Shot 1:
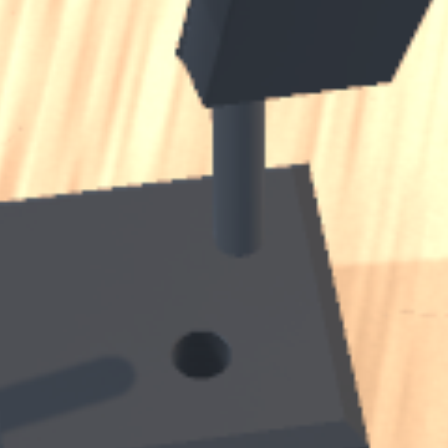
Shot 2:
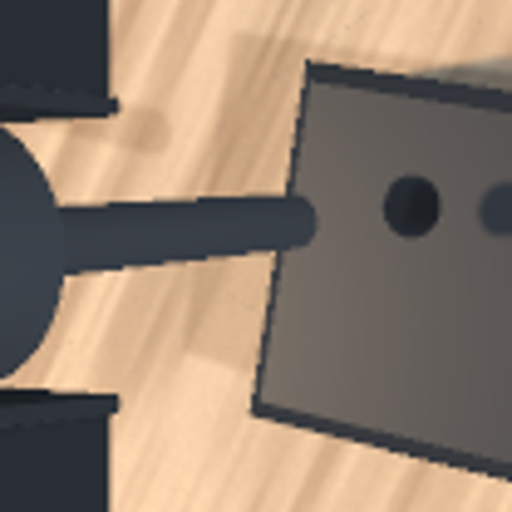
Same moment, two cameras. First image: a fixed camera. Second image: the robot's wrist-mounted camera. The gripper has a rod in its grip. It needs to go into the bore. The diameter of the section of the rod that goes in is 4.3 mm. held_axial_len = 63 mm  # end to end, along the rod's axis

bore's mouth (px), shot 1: [201, 354]
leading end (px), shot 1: [239, 237]
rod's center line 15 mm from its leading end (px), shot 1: [238, 116]
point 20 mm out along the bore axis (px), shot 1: [198, 211]
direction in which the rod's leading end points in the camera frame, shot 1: [-0.01, 0.66, 0.75]
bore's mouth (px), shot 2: [411, 206]
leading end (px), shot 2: [292, 221]
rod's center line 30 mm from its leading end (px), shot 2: [41, 242]
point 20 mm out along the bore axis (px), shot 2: [294, 198]
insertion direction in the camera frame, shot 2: [0.39, 0.00, 0.92]
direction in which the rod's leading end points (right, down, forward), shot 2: [0.41, -0.06, 0.91]
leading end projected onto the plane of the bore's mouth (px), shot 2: [367, 224]
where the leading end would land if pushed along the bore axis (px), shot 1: [239, 329]

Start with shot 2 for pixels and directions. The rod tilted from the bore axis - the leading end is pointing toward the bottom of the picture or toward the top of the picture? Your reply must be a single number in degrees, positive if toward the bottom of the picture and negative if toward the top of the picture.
-4

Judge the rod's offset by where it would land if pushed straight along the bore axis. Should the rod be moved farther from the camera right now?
No

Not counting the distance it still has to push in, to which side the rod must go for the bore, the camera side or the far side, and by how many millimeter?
To the camera side, 4 mm.

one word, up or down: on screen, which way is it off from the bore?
down

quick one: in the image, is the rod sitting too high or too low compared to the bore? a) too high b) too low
b
